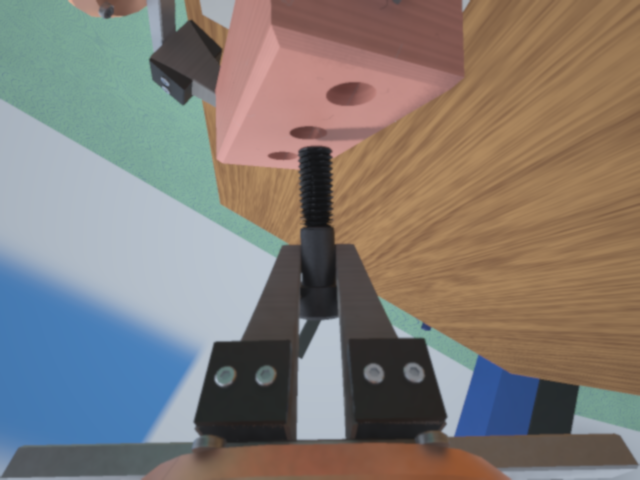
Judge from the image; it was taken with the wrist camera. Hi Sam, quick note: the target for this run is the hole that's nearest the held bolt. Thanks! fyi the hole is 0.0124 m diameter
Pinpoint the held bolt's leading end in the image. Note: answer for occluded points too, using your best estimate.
[315, 150]

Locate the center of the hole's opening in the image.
[308, 133]

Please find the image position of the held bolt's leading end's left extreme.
[297, 150]

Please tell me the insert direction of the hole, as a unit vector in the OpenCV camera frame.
[-0.02, -1.00, 0.02]

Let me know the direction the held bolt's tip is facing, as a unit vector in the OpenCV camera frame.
[-0.03, -1.00, -0.01]

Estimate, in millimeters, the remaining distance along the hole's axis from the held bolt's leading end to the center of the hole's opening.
4.8 mm

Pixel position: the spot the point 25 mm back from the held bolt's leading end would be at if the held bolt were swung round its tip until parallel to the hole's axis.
[316, 224]

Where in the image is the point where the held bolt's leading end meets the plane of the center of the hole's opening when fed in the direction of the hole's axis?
[314, 135]

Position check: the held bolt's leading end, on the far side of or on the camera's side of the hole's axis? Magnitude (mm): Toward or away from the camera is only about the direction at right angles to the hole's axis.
2.6 mm to the far side

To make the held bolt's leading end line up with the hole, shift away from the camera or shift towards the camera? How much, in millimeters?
2.6 mm towards

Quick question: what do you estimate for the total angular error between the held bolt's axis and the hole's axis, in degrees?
1
